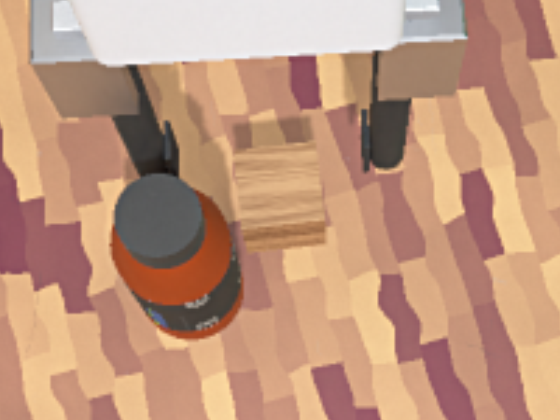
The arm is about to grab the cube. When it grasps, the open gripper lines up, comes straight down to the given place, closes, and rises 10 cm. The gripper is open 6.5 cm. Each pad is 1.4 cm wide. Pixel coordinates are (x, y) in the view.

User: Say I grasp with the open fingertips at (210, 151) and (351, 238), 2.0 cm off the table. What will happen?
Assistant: It's held firmly, and lifts cleanly.
